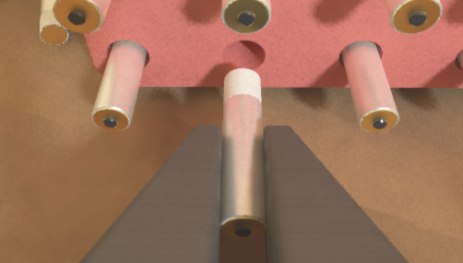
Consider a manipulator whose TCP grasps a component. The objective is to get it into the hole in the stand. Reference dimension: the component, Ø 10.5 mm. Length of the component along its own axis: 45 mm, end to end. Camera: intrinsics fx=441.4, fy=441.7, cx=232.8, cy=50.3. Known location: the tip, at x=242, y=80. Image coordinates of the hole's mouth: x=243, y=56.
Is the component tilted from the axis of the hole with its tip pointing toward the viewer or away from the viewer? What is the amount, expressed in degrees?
0°

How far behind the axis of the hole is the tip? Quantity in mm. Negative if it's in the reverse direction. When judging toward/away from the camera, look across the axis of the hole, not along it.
+0.6
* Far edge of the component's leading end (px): x=242, y=91
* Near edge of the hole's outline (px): x=243, y=40
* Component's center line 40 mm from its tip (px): x=243, y=210
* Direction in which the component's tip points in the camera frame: [0.01, -0.69, 0.73]
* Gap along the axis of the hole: 9.4 mm
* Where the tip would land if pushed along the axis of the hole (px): x=242, y=57
